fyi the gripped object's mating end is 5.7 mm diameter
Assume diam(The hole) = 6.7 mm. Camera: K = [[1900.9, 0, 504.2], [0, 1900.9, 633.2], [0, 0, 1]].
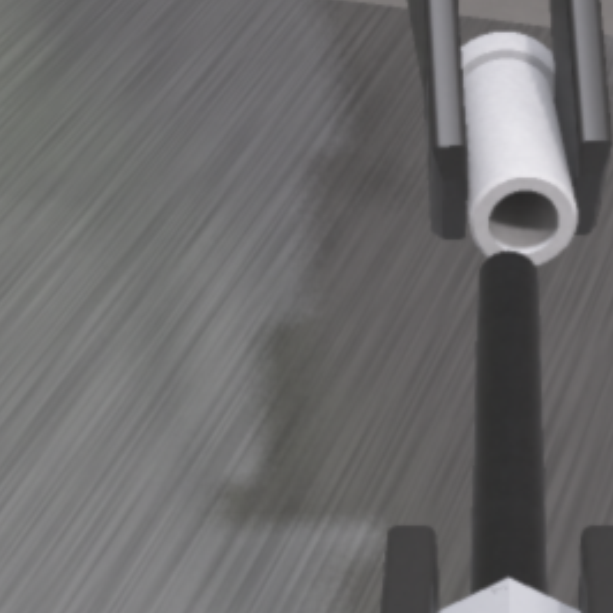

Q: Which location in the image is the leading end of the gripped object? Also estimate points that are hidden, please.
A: (508, 275)
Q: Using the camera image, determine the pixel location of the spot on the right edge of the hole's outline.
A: (559, 216)
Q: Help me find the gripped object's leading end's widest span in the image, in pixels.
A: 45 px
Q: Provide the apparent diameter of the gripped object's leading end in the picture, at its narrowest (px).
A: 42 px
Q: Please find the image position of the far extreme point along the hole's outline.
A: (528, 253)
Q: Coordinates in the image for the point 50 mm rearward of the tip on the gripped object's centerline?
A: (508, 578)
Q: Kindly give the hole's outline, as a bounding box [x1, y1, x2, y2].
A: [488, 190, 559, 253]
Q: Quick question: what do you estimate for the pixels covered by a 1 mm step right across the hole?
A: 10.6
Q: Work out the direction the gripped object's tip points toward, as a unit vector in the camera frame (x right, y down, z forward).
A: [0.00, -0.59, 0.81]
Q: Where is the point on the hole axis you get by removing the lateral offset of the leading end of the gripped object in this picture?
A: (528, 247)
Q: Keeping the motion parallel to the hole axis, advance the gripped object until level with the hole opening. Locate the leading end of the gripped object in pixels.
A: (504, 249)
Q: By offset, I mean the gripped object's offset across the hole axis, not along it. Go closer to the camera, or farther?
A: Closer.
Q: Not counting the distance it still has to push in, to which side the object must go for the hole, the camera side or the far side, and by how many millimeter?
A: To the camera side, 2.5 mm.
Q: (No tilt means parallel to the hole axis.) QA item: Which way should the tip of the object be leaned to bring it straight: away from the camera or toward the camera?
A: The tip should be leaned 6° toward the camera.
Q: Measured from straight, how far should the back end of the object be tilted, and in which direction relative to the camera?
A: 6°, away from the camera
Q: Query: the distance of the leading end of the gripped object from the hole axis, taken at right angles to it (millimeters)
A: 3.4 mm
